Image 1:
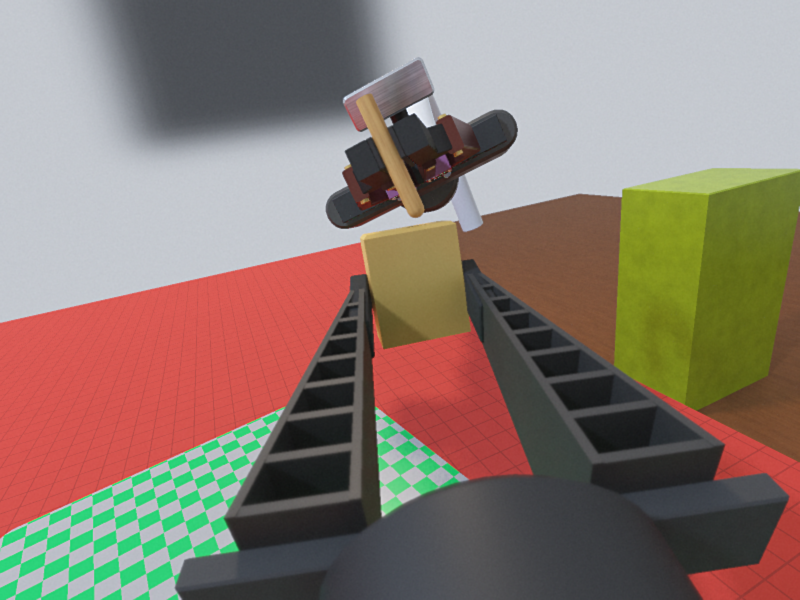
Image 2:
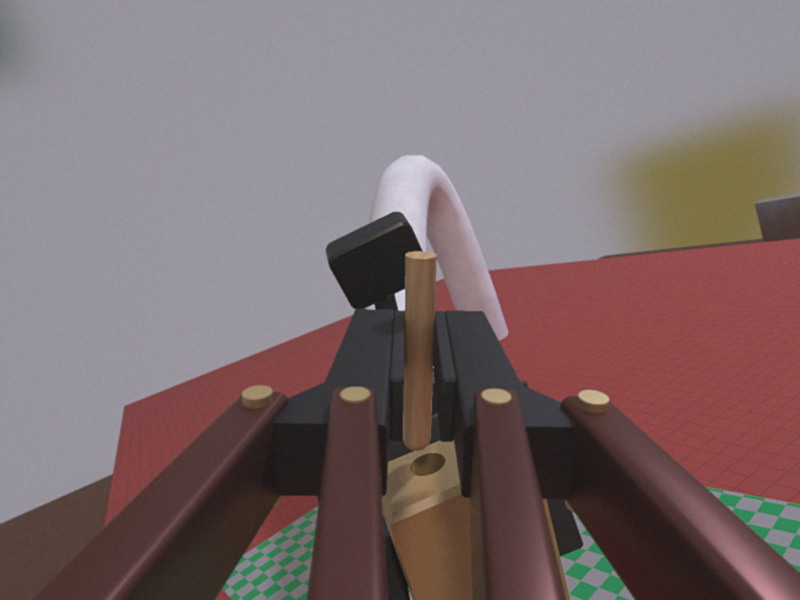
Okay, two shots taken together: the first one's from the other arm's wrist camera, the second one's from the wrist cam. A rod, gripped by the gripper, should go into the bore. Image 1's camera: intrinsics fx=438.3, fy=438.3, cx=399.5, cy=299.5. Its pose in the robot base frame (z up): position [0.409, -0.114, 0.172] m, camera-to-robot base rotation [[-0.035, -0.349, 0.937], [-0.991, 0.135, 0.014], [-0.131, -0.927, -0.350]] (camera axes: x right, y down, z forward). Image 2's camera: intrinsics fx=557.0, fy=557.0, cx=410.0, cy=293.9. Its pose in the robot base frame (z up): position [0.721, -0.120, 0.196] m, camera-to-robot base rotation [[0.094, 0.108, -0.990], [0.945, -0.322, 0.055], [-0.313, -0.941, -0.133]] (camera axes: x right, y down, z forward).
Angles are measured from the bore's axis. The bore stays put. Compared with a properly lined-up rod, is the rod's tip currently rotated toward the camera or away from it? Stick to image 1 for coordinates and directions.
The tip is rotated 2° toward the camera.
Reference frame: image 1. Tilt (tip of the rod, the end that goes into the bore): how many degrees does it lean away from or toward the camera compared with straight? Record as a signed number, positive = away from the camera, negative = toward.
-2°
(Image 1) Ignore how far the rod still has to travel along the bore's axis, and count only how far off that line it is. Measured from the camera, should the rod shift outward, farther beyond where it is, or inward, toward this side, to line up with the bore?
Outward
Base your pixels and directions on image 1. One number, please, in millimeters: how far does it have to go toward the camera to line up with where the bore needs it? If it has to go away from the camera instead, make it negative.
-3 mm
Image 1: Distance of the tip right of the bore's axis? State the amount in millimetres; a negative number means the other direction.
2
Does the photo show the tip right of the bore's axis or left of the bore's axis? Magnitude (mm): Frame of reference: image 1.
right, 2 mm
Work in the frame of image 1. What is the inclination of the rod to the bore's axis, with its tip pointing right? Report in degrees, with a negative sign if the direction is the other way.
16
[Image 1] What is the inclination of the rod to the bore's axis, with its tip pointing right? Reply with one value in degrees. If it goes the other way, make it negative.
16
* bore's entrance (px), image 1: (416, 225)
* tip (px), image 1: (419, 217)
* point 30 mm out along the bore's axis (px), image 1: (404, 150)
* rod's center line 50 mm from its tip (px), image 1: (364, 99)
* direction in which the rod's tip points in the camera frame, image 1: [0.43, 0.89, 0.13]
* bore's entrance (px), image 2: (427, 464)
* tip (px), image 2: (416, 448)
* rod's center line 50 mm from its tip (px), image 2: (421, 256)
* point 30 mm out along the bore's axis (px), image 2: (394, 357)
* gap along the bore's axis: 3 mm
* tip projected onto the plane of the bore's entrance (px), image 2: (419, 459)
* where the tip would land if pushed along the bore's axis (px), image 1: (420, 225)
